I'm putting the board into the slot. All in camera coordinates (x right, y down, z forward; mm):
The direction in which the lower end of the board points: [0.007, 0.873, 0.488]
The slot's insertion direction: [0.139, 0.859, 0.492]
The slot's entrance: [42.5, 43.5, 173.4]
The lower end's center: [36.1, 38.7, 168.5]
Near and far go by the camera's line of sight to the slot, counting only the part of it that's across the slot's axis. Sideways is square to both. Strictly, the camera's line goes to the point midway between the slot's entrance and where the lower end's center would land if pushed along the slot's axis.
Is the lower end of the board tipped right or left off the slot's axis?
Left

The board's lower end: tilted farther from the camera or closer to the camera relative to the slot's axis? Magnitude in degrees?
Closer, 2°

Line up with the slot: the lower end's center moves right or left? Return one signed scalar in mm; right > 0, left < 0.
5.1

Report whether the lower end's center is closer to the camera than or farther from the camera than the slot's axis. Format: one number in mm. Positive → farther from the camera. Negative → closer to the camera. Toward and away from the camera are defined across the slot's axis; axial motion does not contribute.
-2.9
